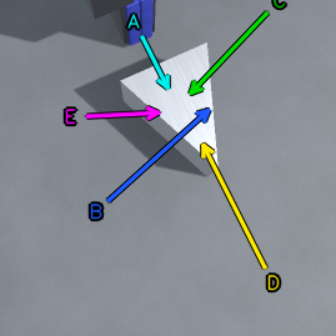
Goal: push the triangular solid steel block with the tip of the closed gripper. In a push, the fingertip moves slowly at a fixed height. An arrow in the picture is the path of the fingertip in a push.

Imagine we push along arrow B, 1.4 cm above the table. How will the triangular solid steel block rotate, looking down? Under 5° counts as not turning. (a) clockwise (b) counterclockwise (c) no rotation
b
